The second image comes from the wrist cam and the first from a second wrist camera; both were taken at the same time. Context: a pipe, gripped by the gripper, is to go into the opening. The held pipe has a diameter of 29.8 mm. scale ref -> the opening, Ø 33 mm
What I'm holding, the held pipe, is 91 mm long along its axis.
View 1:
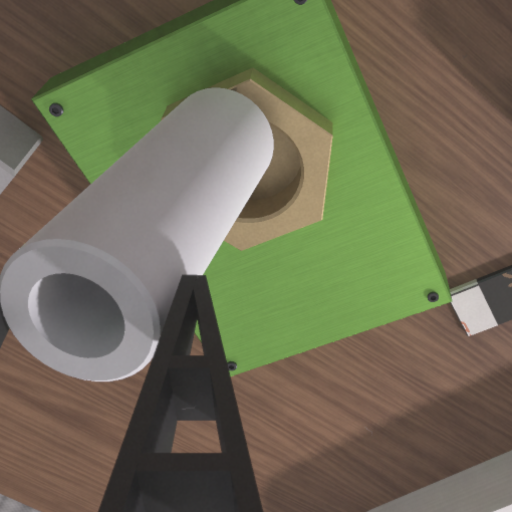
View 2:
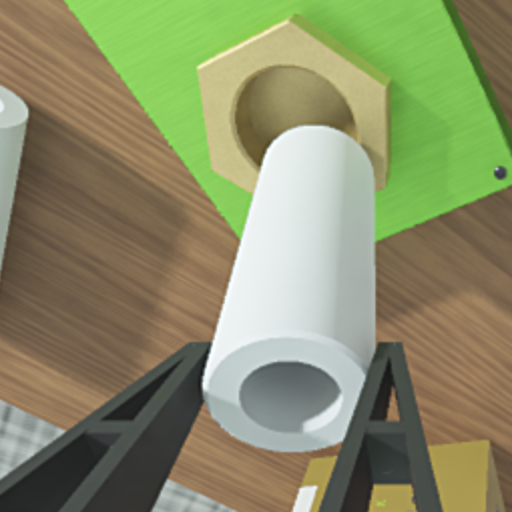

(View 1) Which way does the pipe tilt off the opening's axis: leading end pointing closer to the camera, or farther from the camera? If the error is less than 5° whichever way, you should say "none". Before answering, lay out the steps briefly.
Leading end at (222,140)
50 mm back along its center line: (159,216)
If it were straight, that would be at (196,232)
The difference has a component of 4.6 px closer to the camera
At about 3.77 px/mm, that's 4.6 / 3.77 = 1.2 mm
Its rear end leans asin(1.2 / 50) = 1° that way, so its leading end points farther from the camera
Answer: none

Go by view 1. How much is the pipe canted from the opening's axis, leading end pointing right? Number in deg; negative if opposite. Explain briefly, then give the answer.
Leading end at (222,140)
50 mm back along its center line: (159,216)
If it were straight, that would be at (196,232)
The difference has a component of 39.7 px left
At about 4.56 px/mm, that's 39.7 / 4.56 = 8.7 mm
Its rear end leans asin(8.7 / 50) = 10° that way, so its leading end points right
Answer: 10

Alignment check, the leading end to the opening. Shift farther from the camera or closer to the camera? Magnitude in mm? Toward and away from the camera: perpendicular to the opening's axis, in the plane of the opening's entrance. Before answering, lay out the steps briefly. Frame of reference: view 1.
View 1: leading end at (222,140), opening at (245,171)
View 2: leading end at (319,177), opening at (295,130)
Let g be the gap along the axis, d the offset away from view 1's camera, and s the offset to the right in view 1
s ≈ -8.6 mm
In view 1 it looks -7.4 mm out along the axis: 0.46 g + 0.89 d + 0.04 s = -7.4
In view 2 it looks 5.8 mm out along the axis: 0.41 g - 0.8 d + 0.43 s = 5.8
Solving: g = 3.8 mm, d = -9.9 mm
Answer: Farther, 9.9 mm
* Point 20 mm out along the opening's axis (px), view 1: (238,205)
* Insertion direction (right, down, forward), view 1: [0.00, -0.56, 0.83]
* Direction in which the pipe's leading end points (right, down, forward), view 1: [0.16, -0.49, 0.85]
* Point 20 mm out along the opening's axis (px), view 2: (274,156)
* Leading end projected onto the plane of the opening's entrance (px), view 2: (322,172)
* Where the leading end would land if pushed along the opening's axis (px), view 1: (223,134)

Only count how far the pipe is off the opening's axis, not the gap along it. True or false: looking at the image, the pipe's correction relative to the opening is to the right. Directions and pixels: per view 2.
False

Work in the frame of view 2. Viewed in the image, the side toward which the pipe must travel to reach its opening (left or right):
Left
